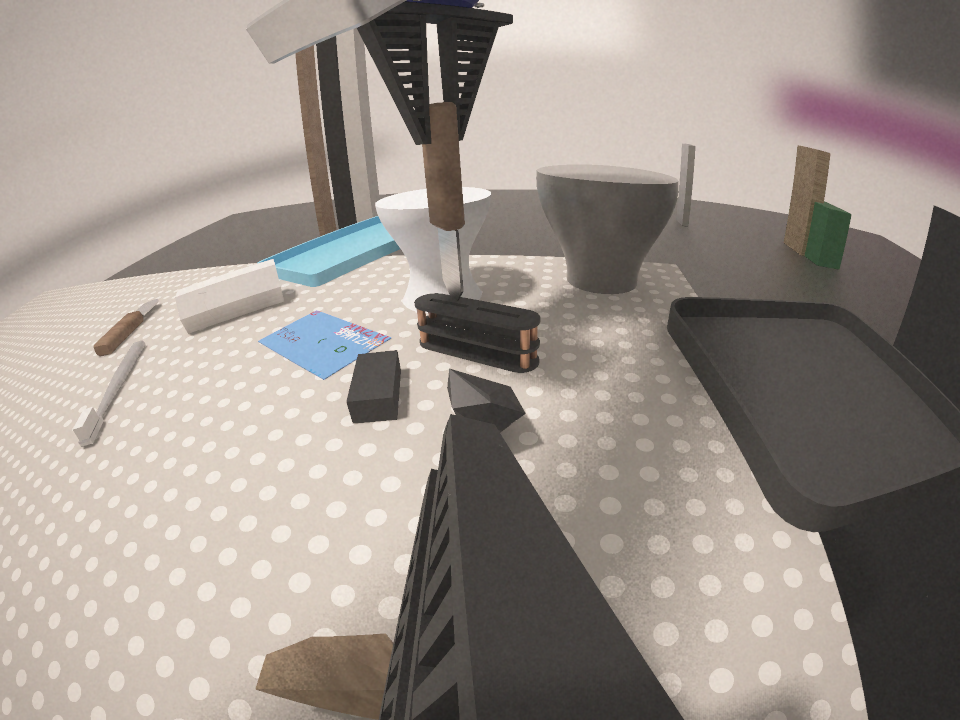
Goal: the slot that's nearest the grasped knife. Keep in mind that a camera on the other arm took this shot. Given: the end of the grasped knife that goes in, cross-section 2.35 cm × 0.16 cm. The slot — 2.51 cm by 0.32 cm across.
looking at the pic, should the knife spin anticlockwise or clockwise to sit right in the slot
anticlockwise
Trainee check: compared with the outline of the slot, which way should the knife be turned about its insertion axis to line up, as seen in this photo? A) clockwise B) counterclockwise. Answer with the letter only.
B
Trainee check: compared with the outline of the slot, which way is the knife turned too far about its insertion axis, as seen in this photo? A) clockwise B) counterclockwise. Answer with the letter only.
A
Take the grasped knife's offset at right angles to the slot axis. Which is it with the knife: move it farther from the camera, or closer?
Move it closer to the camera, 5.2 mm.
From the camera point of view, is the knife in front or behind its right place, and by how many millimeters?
Behind, 5.2 mm
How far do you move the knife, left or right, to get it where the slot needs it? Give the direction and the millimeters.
3.2 mm left
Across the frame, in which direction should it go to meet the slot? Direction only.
left
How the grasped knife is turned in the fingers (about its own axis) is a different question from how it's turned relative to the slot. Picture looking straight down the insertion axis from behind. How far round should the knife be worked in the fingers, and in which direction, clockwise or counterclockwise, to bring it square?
9° counterclockwise
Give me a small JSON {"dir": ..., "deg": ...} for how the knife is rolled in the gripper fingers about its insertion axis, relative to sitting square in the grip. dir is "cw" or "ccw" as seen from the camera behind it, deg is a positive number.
{"dir": "cw", "deg": 9}
